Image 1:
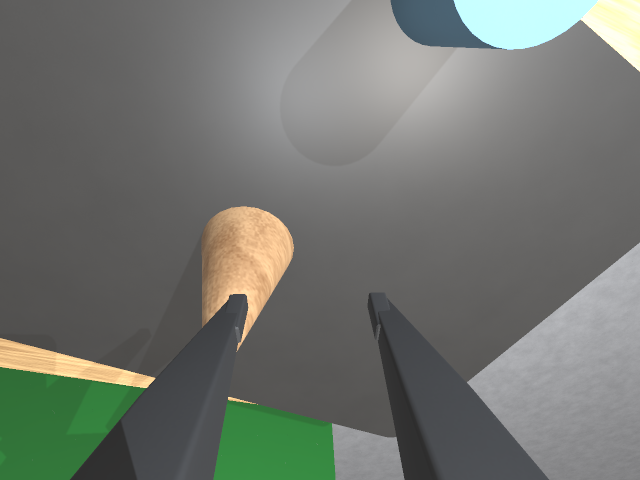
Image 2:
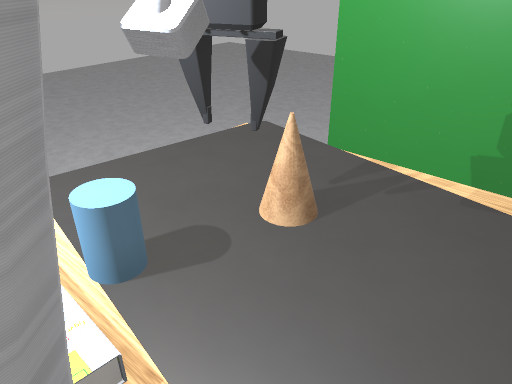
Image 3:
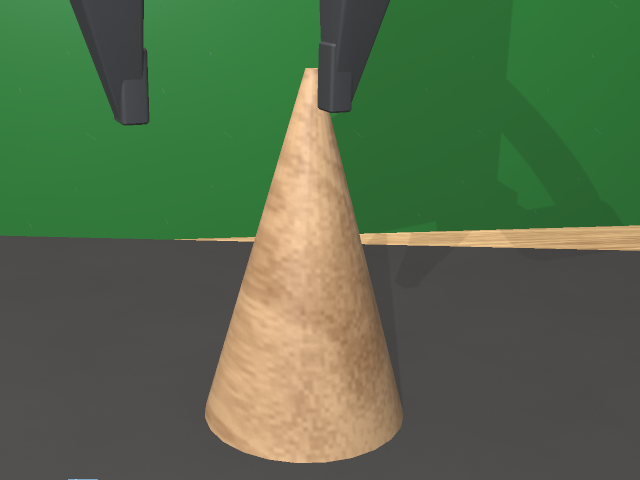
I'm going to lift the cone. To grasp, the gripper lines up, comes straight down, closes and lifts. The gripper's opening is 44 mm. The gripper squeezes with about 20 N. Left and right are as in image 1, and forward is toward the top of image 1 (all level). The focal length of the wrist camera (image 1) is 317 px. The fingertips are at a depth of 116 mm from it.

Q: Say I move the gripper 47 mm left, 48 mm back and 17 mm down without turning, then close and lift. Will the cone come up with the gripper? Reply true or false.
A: true

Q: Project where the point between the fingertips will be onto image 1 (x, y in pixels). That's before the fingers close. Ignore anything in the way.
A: (214, 352)

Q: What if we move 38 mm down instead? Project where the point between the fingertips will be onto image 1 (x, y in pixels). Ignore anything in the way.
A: (307, 244)

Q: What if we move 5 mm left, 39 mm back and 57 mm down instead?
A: (300, 282)

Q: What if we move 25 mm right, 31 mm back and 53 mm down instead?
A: (353, 275)

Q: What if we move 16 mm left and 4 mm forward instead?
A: (262, 293)
